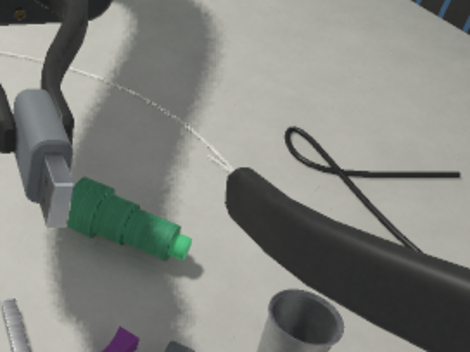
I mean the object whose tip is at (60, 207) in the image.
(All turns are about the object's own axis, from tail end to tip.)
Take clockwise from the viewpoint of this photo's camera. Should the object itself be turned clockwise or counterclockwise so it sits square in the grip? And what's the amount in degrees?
Counterclockwise, 4 degrees

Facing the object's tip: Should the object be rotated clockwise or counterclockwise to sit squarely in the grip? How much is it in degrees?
Counterclockwise, 4 degrees
